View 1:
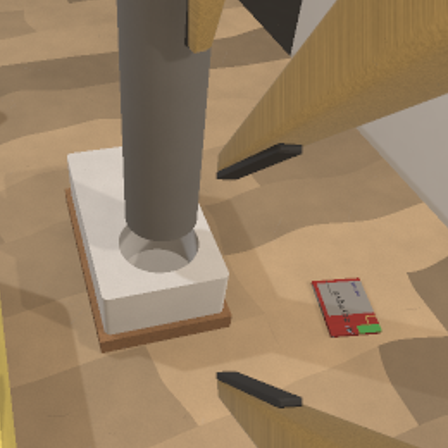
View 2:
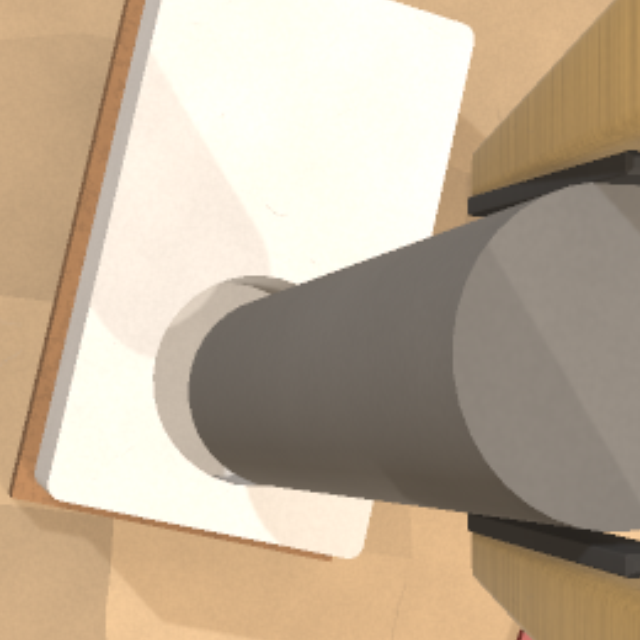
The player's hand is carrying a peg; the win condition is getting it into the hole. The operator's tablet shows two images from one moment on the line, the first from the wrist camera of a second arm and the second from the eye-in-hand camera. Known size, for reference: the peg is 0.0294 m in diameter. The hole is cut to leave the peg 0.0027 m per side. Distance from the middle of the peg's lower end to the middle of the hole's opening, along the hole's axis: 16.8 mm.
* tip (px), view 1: [161, 216]
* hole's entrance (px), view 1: [158, 242]
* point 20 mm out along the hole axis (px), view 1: [160, 208]
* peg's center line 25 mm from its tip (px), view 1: [162, 166]
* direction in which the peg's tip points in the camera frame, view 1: [-0.03, 0.67, 0.74]
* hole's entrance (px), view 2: [257, 381]
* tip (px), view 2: [282, 391]
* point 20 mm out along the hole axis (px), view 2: [288, 382]
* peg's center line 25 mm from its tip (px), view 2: [328, 386]
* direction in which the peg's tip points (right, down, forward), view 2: [-0.30, 0.05, 0.95]
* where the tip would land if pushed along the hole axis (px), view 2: [256, 389]
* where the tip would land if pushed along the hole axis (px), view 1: [160, 244]

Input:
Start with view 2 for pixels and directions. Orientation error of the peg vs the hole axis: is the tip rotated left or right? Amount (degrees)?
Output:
left, 1°

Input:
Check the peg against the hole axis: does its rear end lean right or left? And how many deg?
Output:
right, 1°

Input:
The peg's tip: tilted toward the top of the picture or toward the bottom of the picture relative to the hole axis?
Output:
down

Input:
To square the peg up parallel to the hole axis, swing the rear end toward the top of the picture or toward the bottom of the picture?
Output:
down

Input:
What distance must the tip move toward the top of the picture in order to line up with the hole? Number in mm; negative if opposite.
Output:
1

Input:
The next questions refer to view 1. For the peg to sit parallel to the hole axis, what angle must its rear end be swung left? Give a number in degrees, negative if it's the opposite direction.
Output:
-1
